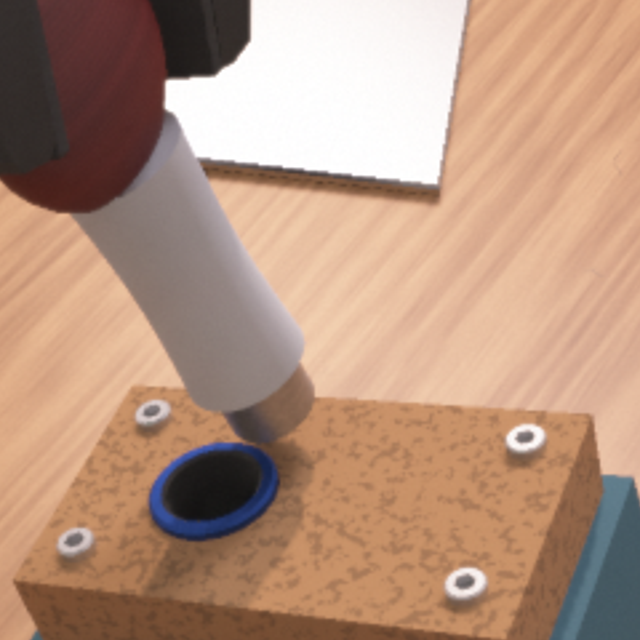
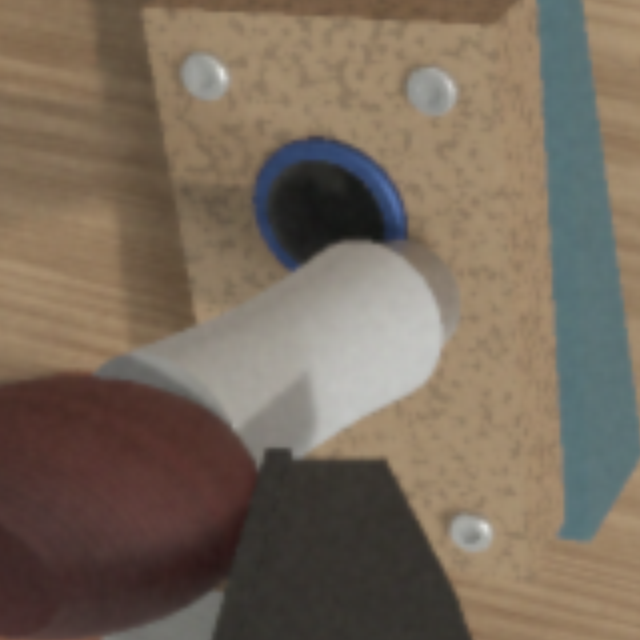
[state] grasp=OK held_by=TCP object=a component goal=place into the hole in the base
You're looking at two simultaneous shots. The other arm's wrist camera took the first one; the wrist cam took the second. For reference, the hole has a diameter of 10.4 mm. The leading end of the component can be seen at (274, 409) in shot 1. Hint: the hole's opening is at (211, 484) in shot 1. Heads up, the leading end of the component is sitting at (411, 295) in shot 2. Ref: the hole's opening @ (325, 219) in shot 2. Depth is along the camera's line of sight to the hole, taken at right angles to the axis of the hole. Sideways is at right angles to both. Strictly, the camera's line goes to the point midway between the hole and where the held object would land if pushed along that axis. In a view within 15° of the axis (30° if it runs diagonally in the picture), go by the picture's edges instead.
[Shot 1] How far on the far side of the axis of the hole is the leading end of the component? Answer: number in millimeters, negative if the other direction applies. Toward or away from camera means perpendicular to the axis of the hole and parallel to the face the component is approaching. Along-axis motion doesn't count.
4.6
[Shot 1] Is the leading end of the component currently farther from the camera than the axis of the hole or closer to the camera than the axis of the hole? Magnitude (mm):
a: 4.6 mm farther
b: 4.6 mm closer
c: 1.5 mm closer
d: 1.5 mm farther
a
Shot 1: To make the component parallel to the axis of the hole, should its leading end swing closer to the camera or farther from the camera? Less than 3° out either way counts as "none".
none
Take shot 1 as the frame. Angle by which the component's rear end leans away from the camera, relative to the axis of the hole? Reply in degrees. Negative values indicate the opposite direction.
-1
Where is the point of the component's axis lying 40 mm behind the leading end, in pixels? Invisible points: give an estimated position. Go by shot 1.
(89, 114)
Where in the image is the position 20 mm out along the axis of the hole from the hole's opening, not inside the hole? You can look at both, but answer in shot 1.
(157, 336)
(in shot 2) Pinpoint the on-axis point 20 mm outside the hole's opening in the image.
(220, 327)
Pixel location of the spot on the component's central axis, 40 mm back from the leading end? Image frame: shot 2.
(112, 474)
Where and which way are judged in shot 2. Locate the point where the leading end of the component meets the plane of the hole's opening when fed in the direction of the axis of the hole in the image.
(425, 278)
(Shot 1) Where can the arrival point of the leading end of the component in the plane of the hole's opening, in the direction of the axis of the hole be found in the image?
(281, 432)
